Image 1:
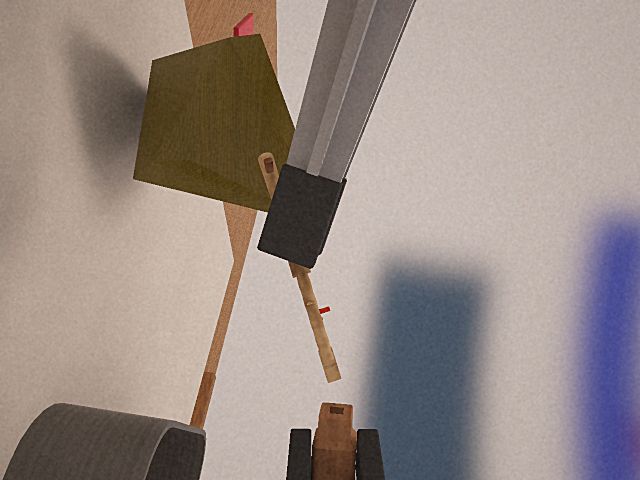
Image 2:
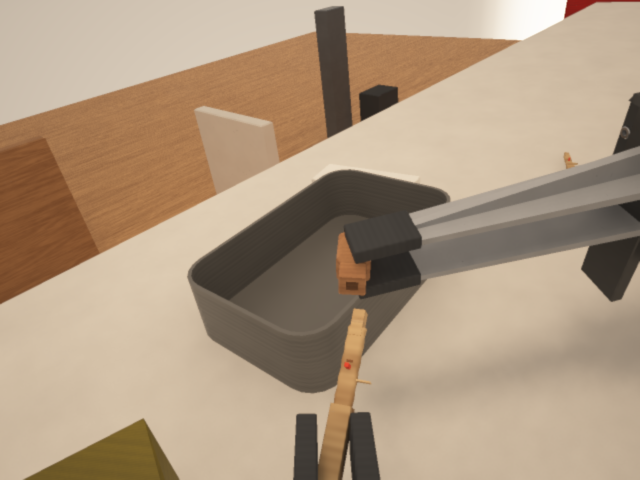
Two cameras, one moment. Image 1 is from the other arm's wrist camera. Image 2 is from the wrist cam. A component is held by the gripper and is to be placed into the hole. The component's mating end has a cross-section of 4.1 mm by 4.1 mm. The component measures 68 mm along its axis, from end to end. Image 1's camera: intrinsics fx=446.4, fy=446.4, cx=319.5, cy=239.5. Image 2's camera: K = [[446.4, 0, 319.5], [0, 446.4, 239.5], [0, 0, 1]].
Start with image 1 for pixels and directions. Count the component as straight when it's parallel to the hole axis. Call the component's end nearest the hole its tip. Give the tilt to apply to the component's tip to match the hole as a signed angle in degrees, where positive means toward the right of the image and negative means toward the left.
-20°
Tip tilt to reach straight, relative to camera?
10° away from the camera.
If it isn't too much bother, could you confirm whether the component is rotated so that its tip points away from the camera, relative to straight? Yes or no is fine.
No
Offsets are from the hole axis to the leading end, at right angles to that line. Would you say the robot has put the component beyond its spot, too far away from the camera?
No
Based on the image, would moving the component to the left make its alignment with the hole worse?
Yes
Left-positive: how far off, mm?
1 mm
